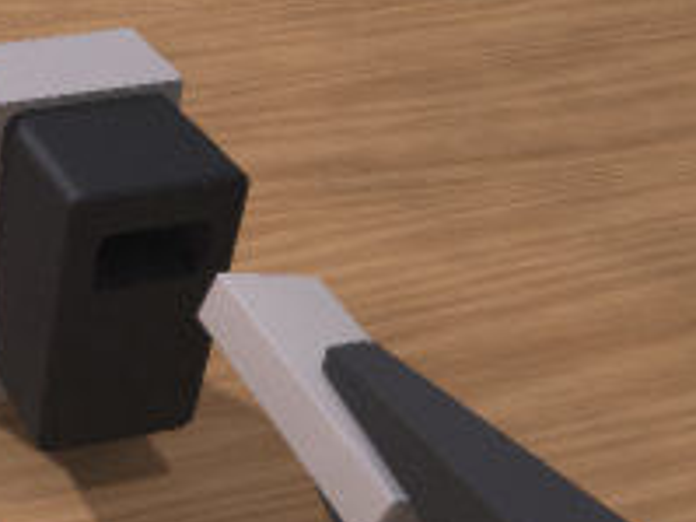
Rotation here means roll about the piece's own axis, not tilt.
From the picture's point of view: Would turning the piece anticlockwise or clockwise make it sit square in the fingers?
anticlockwise
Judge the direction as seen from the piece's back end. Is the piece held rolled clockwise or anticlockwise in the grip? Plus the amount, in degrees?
clockwise, 14.3°
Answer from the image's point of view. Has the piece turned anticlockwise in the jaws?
no
